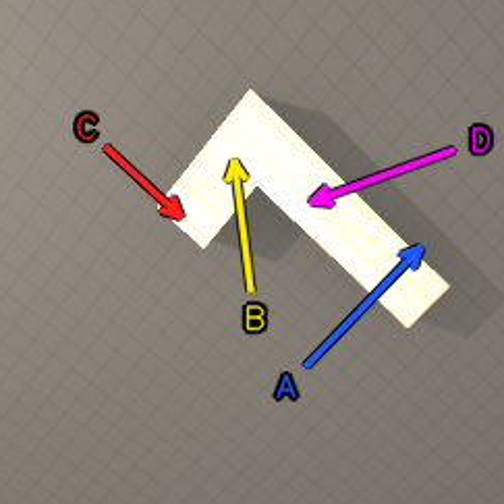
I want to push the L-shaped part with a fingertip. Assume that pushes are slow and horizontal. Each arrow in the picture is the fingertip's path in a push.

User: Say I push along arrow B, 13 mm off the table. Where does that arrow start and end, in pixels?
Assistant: From (250, 290) to (234, 162)

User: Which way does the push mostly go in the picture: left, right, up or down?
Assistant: up

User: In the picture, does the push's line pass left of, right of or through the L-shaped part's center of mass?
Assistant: Left of it

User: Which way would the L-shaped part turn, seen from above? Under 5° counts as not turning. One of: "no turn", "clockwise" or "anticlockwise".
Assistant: clockwise
